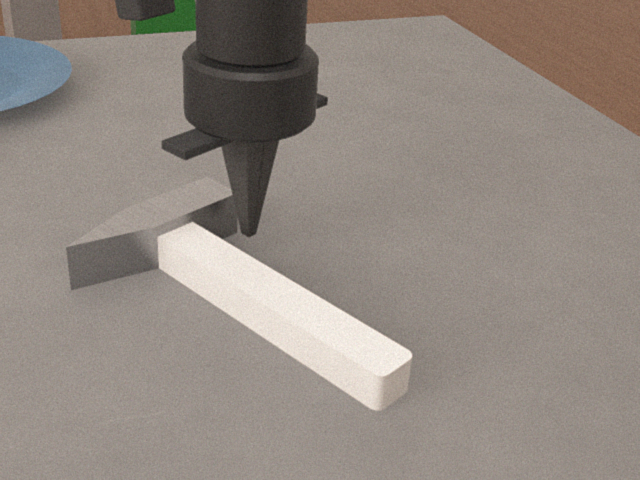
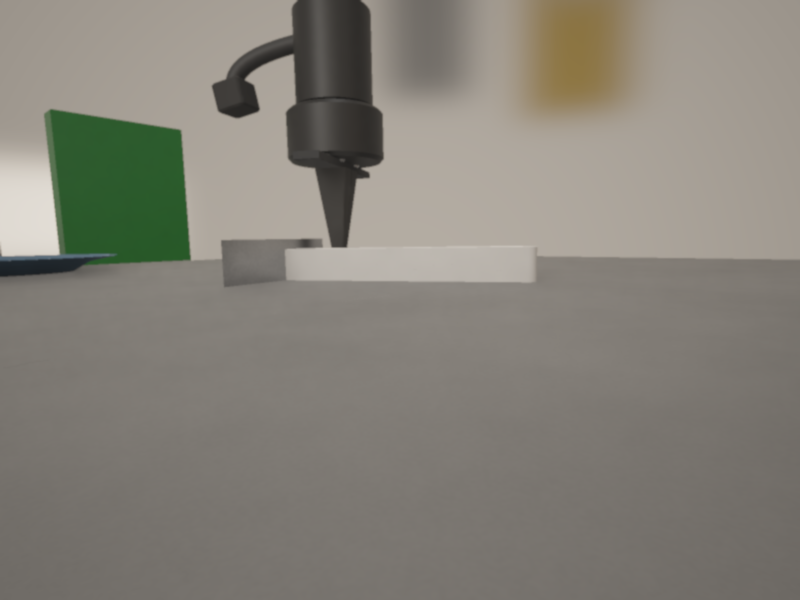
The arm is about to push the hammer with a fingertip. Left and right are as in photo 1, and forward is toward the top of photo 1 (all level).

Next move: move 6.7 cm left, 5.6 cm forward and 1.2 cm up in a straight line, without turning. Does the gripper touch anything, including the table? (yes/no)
yes
